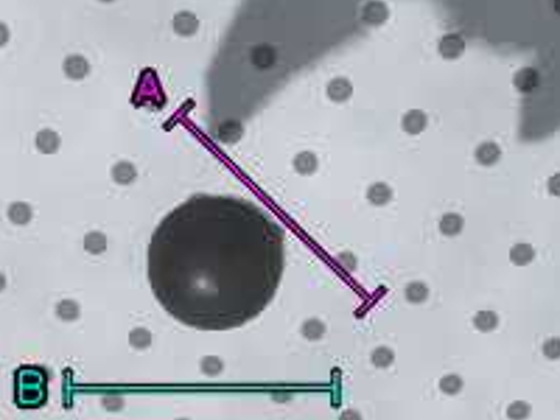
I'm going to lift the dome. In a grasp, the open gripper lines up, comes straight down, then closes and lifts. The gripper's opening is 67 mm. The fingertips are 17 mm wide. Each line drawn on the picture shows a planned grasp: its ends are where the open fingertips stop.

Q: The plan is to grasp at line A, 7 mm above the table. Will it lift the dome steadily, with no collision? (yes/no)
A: no
